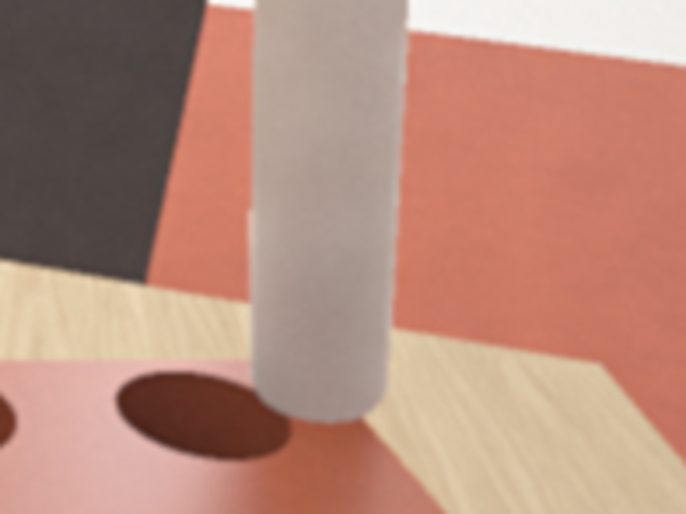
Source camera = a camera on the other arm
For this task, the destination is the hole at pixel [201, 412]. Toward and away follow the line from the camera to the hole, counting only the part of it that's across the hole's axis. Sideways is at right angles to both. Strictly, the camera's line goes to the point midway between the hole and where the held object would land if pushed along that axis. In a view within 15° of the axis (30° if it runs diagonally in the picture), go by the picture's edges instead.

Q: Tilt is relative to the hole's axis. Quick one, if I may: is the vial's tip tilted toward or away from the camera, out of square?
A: Away

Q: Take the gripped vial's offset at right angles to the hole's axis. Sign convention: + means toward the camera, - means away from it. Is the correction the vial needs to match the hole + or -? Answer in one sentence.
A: The correction is +.

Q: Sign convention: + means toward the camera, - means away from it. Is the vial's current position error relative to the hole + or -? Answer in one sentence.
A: The error is -.

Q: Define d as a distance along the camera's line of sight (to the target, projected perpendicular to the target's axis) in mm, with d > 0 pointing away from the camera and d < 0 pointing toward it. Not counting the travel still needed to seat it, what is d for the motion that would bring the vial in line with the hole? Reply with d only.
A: -6.0

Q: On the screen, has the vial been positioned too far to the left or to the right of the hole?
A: It has been positioned too far to the right.

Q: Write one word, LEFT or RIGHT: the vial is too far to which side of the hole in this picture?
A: RIGHT

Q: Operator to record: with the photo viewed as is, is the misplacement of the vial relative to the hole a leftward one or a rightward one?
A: Rightward

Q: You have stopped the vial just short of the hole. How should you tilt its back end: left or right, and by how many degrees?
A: Right, 6°

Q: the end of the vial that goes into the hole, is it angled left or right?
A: right

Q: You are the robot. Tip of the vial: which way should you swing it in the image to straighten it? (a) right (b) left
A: b
